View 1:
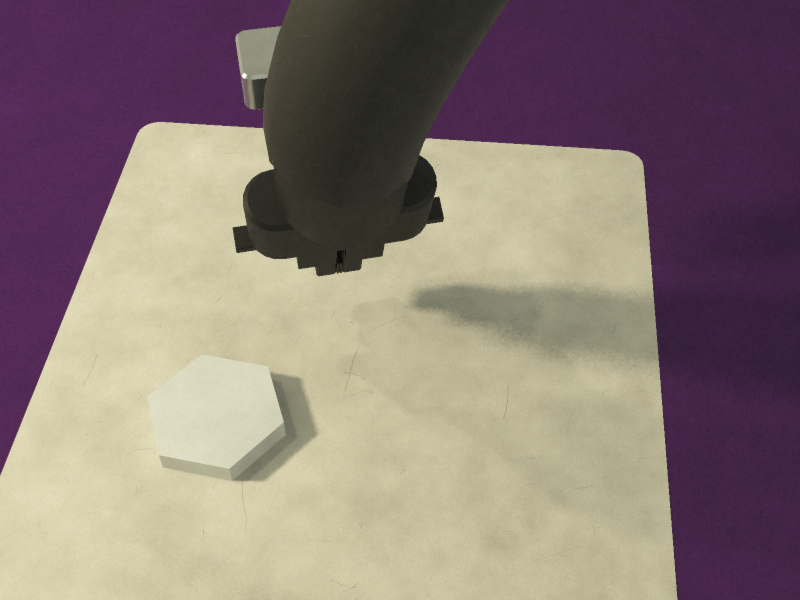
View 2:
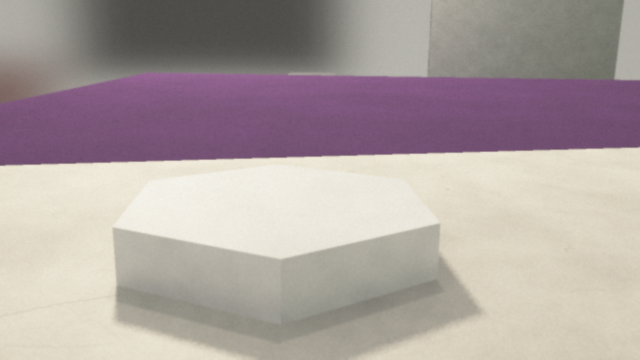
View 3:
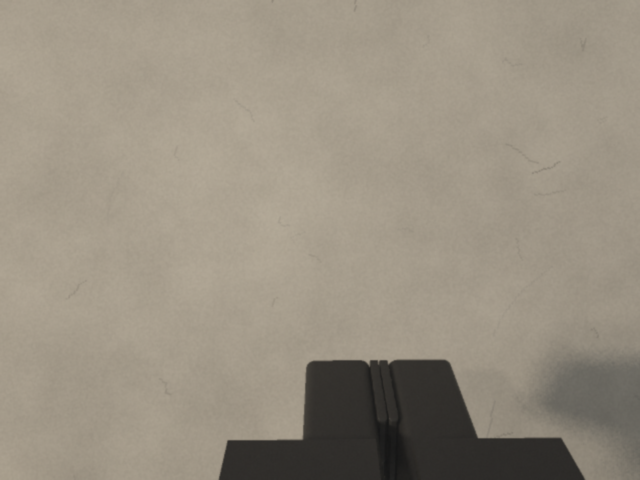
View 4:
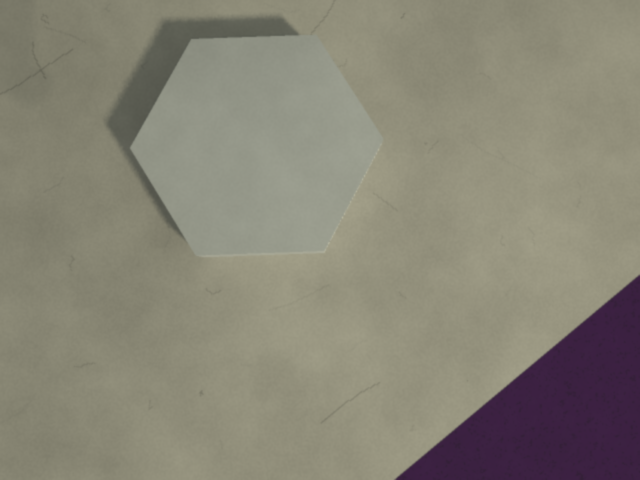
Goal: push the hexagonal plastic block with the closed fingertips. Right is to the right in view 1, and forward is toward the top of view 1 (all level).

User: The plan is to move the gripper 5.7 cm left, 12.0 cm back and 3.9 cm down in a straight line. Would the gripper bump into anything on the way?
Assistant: Yes.
